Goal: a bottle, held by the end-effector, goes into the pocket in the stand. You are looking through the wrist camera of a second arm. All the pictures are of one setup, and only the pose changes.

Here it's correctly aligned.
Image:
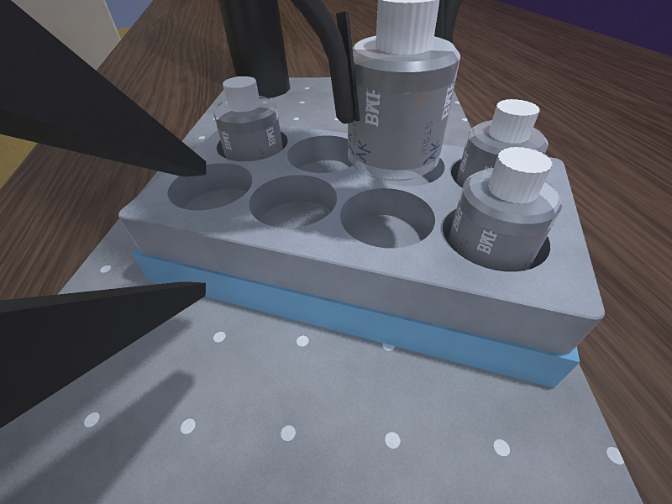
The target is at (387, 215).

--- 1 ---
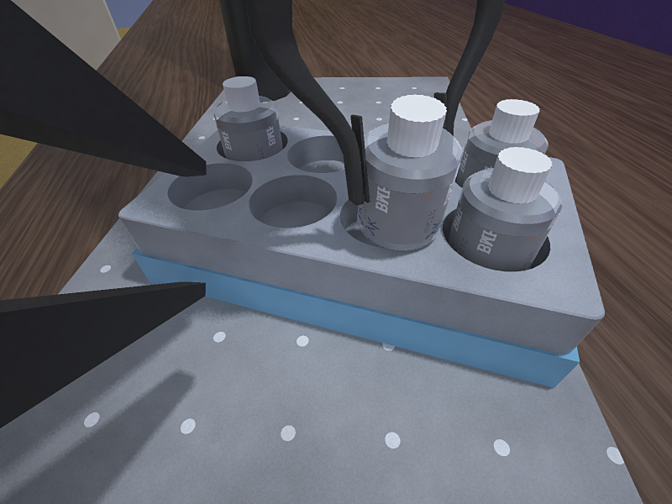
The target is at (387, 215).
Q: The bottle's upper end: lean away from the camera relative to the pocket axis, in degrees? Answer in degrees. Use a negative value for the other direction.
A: -5

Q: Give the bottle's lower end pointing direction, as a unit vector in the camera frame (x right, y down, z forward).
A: [0.01, 0.64, 0.77]

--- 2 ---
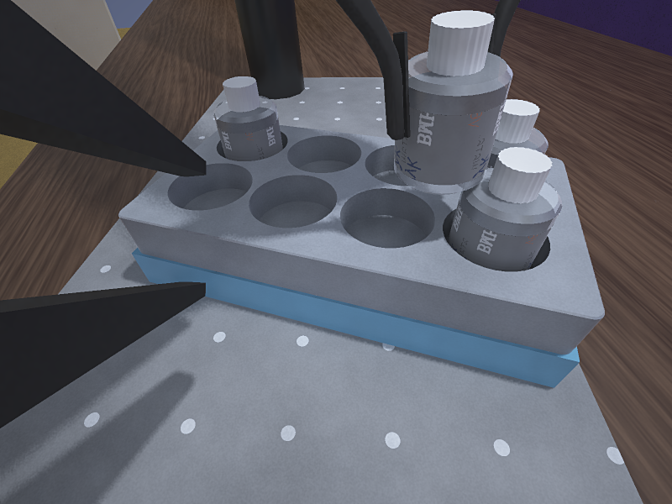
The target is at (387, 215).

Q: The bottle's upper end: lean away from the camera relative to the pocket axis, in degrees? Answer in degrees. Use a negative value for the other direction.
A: -3

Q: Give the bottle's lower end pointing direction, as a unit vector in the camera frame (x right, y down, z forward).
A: [0.08, 0.67, 0.73]

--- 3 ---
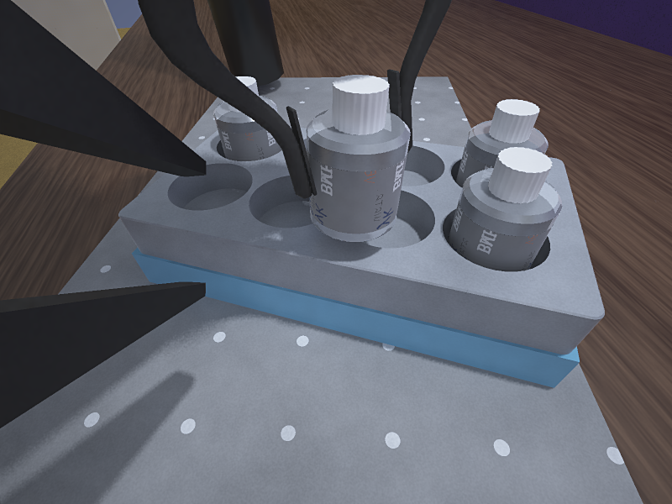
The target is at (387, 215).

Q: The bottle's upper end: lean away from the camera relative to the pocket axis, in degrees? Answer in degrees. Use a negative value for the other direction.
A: +2

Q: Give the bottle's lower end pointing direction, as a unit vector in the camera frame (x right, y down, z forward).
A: [-0.01, 0.72, 0.69]

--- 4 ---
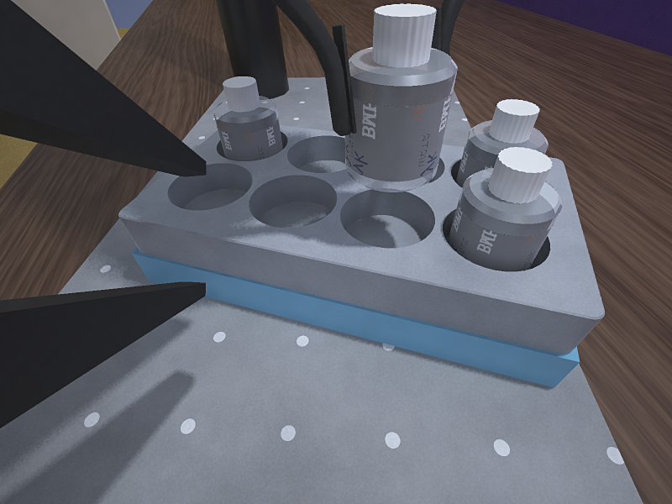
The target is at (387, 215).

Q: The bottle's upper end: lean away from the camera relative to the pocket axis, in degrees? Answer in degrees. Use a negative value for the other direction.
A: 0

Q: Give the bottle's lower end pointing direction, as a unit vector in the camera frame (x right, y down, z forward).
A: [0.03, 0.71, 0.71]

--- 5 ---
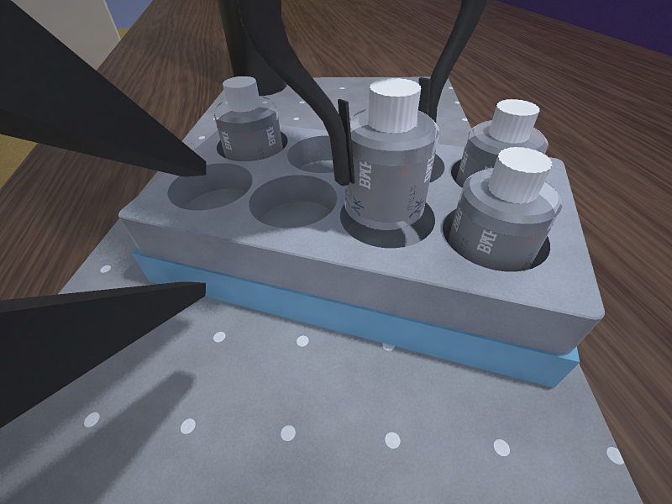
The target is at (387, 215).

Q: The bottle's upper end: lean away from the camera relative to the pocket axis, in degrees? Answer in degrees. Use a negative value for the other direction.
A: 0

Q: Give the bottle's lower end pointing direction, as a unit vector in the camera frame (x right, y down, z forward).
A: [0.02, 0.71, 0.70]

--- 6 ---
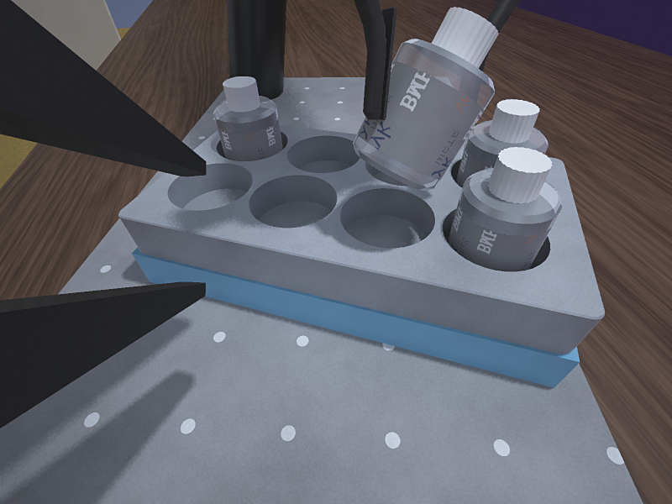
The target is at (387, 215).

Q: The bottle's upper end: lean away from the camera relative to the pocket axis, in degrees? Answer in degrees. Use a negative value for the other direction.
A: +23

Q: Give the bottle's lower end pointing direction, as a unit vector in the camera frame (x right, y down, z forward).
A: [-0.44, 0.80, 0.41]

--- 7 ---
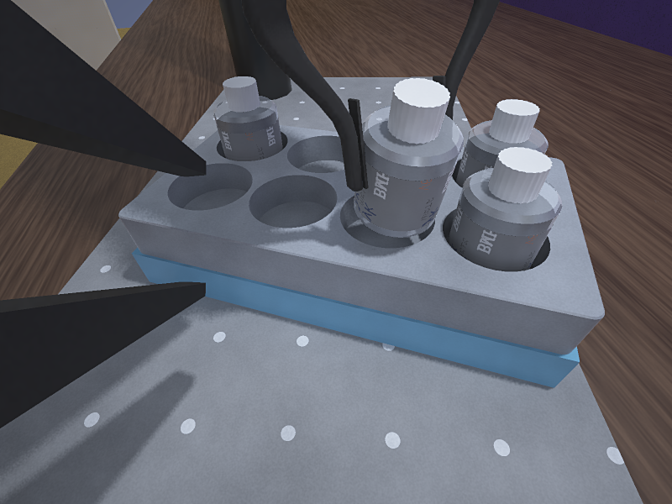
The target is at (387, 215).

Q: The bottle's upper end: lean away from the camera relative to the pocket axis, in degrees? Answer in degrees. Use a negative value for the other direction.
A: -8

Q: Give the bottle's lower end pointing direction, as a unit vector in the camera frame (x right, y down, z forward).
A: [-0.03, 0.60, 0.80]
